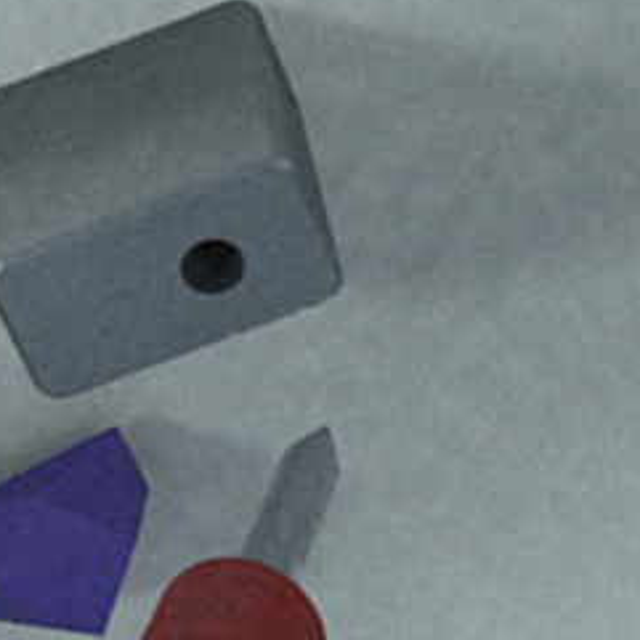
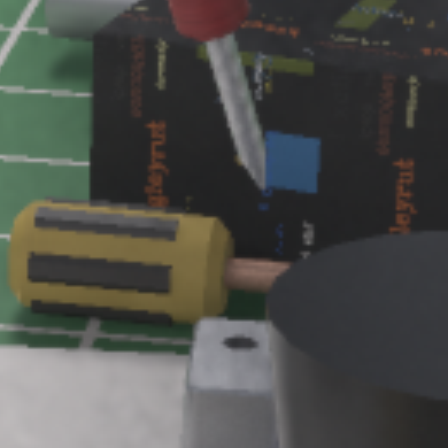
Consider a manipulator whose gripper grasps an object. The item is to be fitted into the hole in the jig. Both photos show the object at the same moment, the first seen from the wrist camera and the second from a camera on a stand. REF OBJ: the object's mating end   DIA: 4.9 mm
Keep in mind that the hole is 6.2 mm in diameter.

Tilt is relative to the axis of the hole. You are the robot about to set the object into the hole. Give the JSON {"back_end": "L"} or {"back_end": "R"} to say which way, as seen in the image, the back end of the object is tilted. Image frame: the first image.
{"back_end": "L"}
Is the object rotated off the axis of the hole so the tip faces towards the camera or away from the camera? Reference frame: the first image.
Away
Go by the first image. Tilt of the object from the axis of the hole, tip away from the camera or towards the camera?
Away
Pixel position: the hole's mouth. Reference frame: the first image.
(212, 266)
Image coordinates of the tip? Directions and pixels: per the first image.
(326, 428)
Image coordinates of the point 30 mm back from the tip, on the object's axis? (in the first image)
(255, 601)
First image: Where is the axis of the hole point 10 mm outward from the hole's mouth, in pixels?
(223, 325)
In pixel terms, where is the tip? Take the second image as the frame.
(262, 188)
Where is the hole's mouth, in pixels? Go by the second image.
(240, 343)
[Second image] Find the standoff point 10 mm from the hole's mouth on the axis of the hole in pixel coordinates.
(243, 290)
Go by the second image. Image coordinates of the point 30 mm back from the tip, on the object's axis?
(220, 43)
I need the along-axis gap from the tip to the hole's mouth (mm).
27 mm
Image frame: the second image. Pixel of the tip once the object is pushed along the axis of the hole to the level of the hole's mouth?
(255, 329)
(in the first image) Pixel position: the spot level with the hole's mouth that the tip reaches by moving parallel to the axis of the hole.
(288, 260)
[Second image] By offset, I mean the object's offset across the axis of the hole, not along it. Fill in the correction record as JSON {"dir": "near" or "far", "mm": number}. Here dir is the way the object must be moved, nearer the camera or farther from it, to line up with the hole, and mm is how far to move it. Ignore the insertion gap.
{"dir": "near", "mm": 7}
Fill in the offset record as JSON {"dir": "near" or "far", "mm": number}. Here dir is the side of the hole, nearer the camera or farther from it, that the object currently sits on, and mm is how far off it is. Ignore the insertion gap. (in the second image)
{"dir": "far", "mm": 7}
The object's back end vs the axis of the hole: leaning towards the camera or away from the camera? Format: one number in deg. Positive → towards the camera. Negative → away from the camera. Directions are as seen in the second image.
13
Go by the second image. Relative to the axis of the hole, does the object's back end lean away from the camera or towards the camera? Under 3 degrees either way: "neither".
Towards
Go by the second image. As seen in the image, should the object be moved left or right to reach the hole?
Left
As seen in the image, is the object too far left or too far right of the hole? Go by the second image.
Too far right
